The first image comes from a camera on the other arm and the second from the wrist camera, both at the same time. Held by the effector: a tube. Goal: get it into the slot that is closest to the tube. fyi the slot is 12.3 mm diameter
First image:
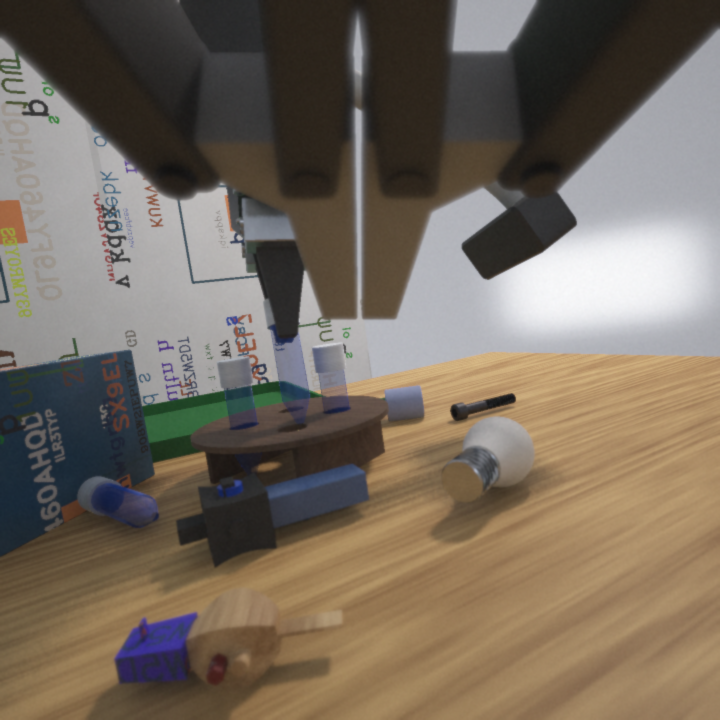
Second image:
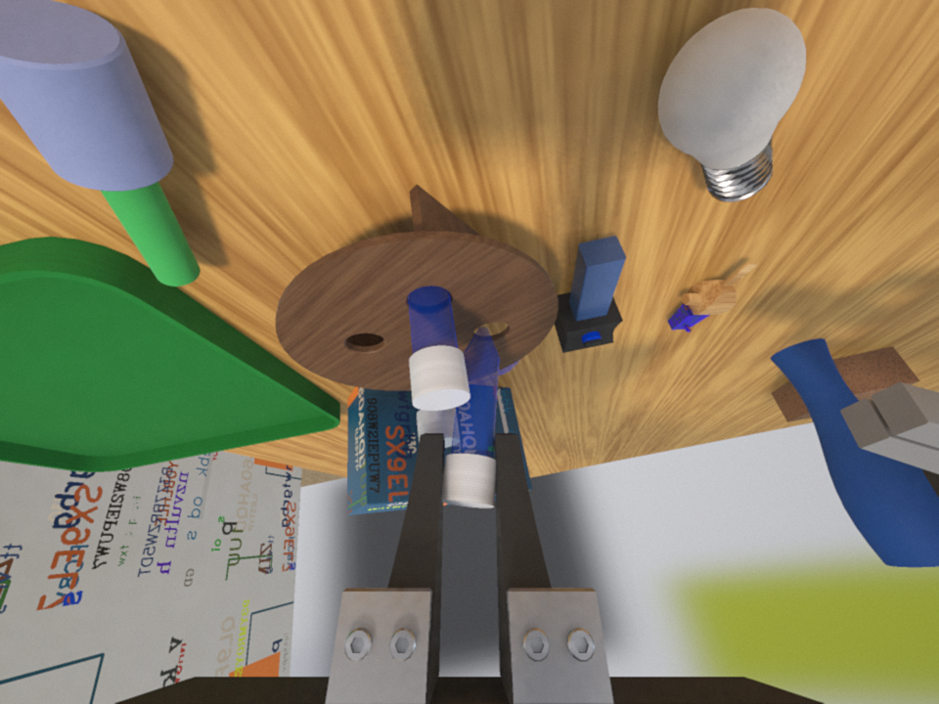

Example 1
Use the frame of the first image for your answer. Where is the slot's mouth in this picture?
[292, 428]
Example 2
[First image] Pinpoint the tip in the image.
[300, 423]
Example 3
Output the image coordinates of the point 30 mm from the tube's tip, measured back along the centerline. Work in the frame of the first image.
[288, 352]
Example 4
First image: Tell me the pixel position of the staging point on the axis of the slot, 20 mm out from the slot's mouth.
[284, 379]
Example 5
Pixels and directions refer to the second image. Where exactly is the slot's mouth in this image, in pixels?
[491, 332]
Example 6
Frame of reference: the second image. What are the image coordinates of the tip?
[483, 329]
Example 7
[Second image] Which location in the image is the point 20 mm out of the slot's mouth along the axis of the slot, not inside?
[503, 387]
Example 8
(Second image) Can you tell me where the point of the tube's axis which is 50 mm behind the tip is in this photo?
[468, 491]
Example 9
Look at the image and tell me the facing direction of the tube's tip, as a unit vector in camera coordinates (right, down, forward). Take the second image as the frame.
[0.10, -0.88, 0.47]
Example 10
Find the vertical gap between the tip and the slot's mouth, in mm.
0.5 mm
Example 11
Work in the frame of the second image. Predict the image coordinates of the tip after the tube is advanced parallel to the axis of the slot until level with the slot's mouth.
[483, 327]
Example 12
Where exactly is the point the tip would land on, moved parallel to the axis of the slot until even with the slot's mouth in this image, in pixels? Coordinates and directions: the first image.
[300, 424]
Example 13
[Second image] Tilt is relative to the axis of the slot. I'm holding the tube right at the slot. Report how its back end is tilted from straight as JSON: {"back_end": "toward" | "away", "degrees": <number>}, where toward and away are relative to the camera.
{"back_end": "toward", "degrees": 2}
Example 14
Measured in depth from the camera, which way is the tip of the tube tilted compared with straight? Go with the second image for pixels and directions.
Away from the camera
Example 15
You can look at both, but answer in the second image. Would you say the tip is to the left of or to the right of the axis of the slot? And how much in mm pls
left, 2.5 mm
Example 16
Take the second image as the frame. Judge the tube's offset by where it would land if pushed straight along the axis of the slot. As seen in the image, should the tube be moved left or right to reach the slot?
Right
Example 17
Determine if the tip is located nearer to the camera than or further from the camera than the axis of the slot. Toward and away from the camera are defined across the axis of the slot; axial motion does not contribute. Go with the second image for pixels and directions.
nearer
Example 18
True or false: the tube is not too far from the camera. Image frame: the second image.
True
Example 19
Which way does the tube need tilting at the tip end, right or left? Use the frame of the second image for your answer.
Left
